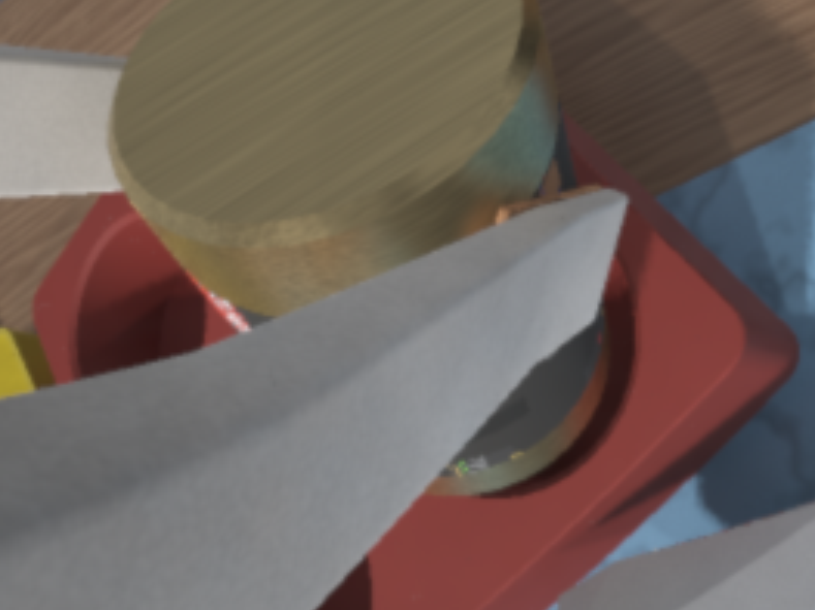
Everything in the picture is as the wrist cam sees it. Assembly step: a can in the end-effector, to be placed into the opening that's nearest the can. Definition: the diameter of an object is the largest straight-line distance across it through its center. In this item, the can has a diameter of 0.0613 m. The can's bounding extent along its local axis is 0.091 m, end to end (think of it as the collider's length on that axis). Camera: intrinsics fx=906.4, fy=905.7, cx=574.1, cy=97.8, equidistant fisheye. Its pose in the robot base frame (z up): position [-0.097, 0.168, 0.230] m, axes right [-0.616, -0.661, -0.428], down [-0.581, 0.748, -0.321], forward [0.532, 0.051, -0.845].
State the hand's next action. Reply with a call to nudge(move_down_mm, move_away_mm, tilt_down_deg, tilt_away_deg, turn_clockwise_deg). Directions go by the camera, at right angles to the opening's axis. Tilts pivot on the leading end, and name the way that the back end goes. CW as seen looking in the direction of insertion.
nudge(-5.4, 2.9, 24, 14, 0)
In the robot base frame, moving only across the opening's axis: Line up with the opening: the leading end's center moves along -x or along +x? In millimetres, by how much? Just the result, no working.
+x, 6 mm
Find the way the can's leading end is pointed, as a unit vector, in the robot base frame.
[-0.08, 0.45, -0.89]
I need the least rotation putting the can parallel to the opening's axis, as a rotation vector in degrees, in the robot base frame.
[-27, -5, 0]
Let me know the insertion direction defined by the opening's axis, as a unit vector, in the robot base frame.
[0.00, 0.00, -1.00]
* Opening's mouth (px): [490, 338]
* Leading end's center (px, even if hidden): [462, 359]
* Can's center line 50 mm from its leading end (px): [392, 223]
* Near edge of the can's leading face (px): [594, 392]
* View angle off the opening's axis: 31°
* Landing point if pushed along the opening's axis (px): [497, 364]
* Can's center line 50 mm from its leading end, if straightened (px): [299, 332]
